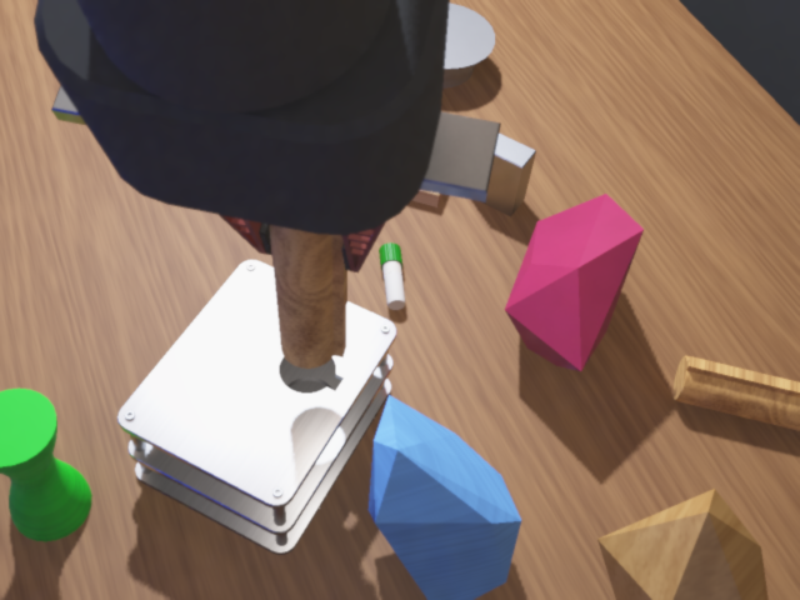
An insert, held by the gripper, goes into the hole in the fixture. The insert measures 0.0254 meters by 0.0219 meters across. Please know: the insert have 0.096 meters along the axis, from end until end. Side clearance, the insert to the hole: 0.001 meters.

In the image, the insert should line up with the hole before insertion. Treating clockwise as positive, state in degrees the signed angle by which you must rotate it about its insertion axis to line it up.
+16°
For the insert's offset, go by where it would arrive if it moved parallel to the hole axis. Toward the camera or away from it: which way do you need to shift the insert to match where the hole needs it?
Away
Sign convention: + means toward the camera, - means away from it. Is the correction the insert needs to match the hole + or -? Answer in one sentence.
The correction is -.
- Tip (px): [308, 345]
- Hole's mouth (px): [307, 369]
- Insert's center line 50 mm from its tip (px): [304, 263]
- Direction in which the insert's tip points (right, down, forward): [-0.05, 0.61, 0.79]
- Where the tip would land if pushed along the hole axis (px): [309, 380]
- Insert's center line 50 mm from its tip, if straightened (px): [307, 263]
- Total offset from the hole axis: 5.8 mm
